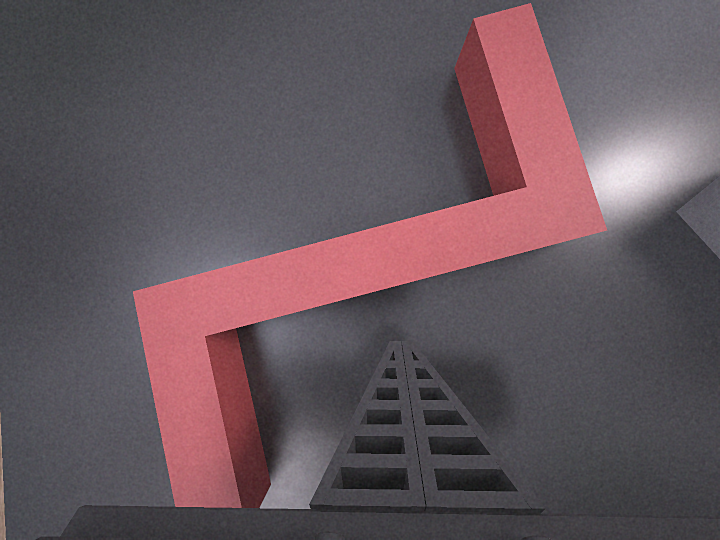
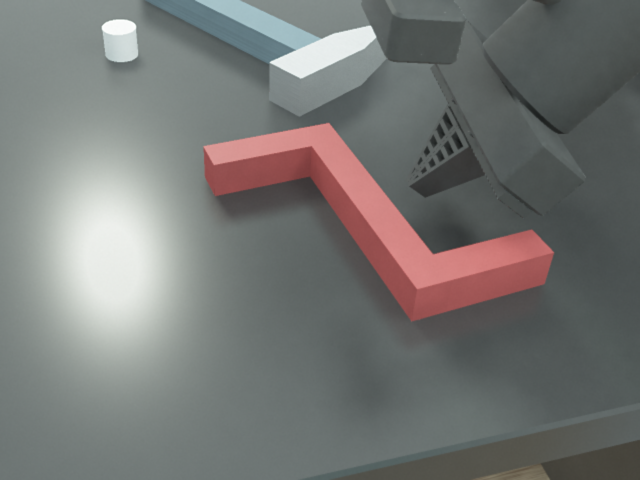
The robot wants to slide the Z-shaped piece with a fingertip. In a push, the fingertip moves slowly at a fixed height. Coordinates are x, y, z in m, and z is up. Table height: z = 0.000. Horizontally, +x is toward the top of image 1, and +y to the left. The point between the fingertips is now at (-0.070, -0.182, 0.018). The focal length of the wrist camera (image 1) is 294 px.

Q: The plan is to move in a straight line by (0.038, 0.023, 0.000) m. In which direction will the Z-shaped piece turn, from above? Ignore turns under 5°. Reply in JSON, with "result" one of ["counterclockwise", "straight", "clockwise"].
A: {"result": "clockwise"}
